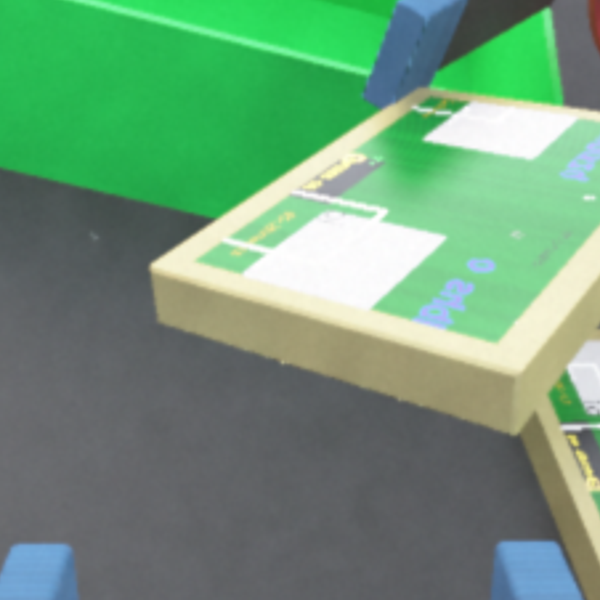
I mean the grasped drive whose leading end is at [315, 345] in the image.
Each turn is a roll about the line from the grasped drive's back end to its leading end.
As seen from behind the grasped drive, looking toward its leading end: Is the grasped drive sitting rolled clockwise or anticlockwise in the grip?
clockwise
